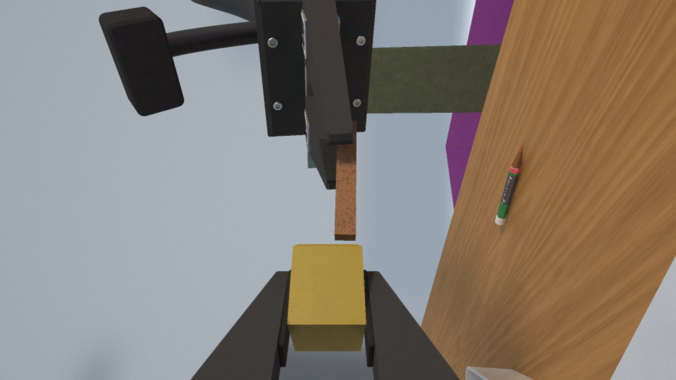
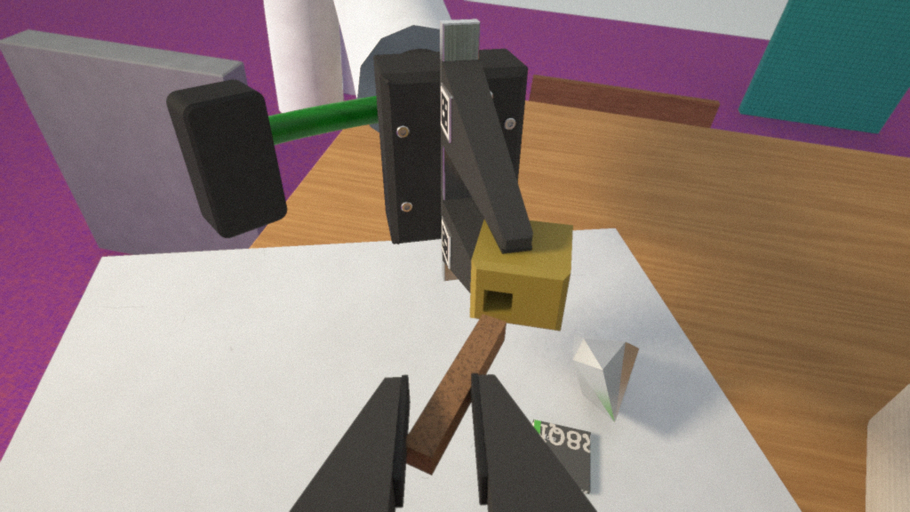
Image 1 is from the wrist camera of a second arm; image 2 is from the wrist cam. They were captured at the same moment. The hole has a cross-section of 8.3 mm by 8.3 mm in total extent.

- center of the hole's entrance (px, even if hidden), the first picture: [333, 253]
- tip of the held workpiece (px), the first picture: [345, 237]
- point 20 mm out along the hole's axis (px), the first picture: [333, 204]
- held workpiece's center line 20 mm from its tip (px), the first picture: [346, 185]
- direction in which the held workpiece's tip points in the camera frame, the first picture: [-0.03, 0.92, -0.40]
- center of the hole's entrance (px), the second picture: [497, 302]
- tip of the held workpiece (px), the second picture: [493, 327]
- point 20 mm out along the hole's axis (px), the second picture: [486, 352]
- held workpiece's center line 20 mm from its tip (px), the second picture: [464, 377]
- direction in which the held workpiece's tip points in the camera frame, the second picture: [0.43, -0.55, 0.72]
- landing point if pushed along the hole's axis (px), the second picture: [496, 313]
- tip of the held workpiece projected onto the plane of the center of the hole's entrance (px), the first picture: [345, 253]
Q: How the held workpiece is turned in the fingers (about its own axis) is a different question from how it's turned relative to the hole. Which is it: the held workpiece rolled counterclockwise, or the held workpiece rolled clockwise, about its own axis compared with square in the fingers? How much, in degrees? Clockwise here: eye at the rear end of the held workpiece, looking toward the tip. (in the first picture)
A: 2 degrees clockwise
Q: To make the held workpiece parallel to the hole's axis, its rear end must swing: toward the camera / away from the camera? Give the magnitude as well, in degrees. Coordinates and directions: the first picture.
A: 13 degrees away
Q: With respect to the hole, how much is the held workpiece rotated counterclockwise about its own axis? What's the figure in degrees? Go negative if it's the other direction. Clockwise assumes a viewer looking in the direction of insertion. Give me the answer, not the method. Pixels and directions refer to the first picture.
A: -1
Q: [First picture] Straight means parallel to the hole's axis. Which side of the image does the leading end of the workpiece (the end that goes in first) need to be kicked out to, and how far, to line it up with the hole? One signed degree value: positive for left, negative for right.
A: -2°
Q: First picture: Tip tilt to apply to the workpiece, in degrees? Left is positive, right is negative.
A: -2°
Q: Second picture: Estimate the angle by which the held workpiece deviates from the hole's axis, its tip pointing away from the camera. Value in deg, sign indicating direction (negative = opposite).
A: -3
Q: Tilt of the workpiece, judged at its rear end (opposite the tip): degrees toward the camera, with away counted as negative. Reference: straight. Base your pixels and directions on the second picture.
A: -3°
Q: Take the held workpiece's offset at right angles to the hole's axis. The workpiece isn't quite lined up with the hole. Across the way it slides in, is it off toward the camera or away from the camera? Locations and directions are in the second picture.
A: away
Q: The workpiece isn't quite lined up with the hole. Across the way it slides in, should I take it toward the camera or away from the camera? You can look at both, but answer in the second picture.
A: toward
